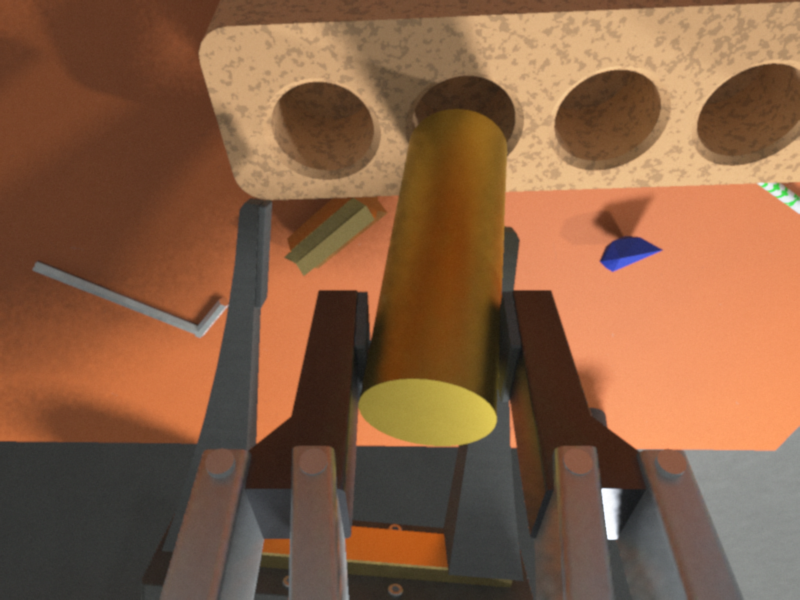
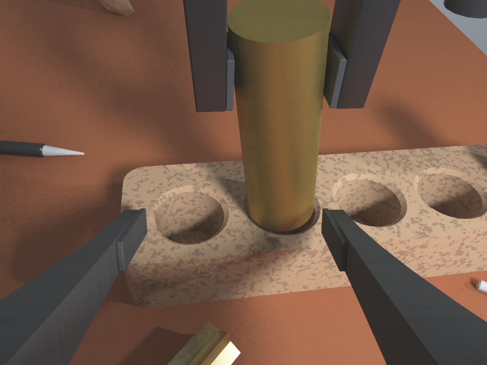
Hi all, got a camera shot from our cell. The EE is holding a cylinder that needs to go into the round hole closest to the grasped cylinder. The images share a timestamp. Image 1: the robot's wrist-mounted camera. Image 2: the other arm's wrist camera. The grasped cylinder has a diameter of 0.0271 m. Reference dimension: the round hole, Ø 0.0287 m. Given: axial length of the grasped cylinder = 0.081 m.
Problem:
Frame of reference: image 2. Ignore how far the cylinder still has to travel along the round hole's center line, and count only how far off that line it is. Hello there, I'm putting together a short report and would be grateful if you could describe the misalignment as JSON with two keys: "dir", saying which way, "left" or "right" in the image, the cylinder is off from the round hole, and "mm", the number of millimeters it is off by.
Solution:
{"dir": "left", "mm": 0.7}
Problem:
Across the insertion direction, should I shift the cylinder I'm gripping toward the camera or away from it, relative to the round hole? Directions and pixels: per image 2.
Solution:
I should shift it away from the camera.
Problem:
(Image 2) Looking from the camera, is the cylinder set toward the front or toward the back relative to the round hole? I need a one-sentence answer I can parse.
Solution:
It is set toward the front.
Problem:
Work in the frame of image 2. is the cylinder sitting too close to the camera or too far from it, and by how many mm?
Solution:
too close to the camera, 4.4 mm
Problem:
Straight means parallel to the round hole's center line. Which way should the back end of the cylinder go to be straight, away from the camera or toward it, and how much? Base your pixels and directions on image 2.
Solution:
Away from the camera, 6 degrees.
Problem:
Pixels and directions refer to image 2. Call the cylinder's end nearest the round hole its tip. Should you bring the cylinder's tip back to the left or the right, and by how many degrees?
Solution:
The left, 6°
